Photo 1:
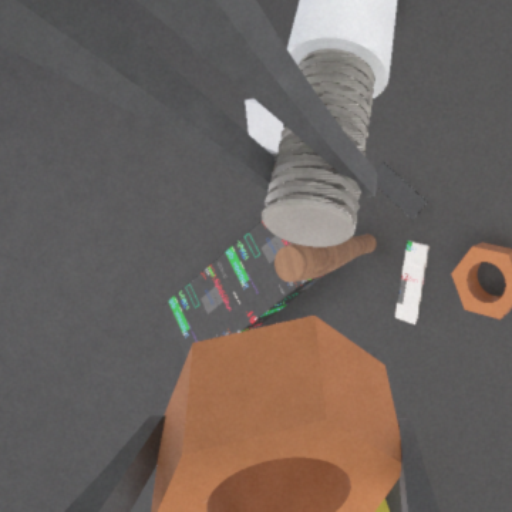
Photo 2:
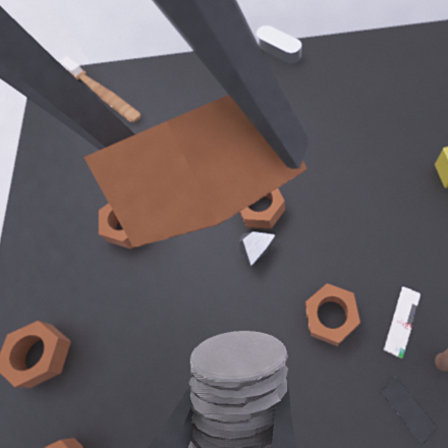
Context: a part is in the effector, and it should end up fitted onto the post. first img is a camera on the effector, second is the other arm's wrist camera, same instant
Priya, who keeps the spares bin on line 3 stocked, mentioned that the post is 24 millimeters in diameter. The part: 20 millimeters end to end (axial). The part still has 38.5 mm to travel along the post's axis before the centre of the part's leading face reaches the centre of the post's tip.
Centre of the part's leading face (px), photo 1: (275, 389)
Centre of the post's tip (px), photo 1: (308, 227)
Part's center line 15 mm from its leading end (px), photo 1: (279, 466)
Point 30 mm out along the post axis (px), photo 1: (285, 353)
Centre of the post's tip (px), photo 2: (239, 350)
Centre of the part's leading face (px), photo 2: (224, 195)
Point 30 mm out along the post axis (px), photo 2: (240, 228)
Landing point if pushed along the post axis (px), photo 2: (223, 359)
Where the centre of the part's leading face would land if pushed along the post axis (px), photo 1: (307, 216)

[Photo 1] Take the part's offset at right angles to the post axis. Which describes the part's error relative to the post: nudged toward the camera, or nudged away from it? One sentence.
It's nudged toward the camera.

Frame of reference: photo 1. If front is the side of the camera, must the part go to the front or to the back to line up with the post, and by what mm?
To the back, 5.5 mm.

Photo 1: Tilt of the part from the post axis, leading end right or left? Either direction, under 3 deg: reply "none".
Left

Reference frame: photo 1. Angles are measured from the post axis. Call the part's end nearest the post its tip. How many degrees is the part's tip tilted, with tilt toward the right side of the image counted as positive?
-11.7°

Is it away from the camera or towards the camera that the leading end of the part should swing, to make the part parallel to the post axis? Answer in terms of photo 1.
Towards
